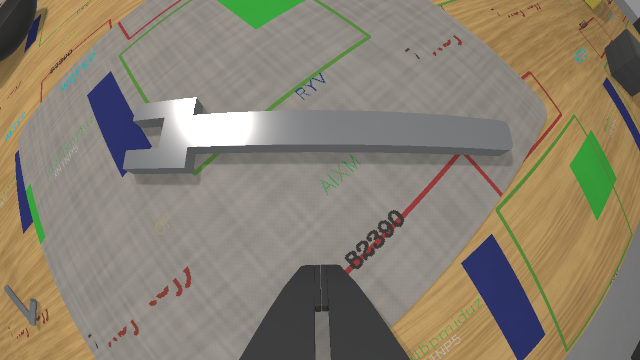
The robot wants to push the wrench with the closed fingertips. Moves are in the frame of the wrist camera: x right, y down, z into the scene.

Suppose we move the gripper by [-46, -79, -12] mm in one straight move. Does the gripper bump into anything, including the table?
No.
